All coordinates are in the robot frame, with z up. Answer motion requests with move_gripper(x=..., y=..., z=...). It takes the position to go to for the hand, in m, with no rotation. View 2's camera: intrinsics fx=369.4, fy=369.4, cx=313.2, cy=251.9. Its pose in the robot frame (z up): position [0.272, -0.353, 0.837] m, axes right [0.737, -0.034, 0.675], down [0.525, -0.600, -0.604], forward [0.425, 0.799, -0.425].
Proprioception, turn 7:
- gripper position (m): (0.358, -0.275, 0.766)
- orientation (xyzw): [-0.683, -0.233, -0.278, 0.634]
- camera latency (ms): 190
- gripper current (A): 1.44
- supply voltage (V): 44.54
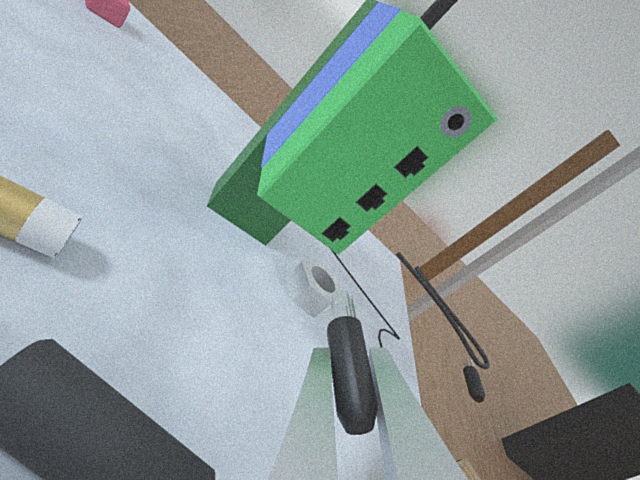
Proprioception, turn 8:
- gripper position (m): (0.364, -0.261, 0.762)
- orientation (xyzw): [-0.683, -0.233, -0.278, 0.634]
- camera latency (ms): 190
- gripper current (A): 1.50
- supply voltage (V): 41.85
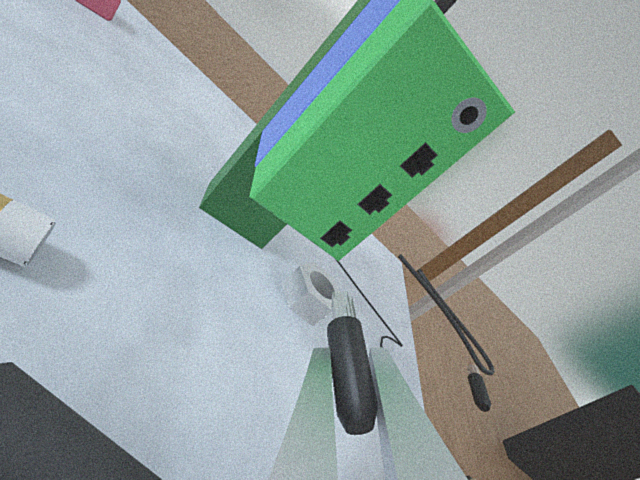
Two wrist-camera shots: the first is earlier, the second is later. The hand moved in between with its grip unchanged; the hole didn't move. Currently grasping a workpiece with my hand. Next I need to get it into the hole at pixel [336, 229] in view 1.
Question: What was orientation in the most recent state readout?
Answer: [-0.683, -0.233, -0.278, 0.634]
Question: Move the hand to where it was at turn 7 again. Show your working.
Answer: Now at (0.364, -0.261, 0.762)
Move by (-0.006, -0.014, 0.004)
x: 0.364 - 0.006 = 0.358
y: -0.261 - 0.014 = -0.275
z: 0.762 + 0.004 = 0.766
=> move_gripper(x=0.358, y=-0.275, z=0.766)
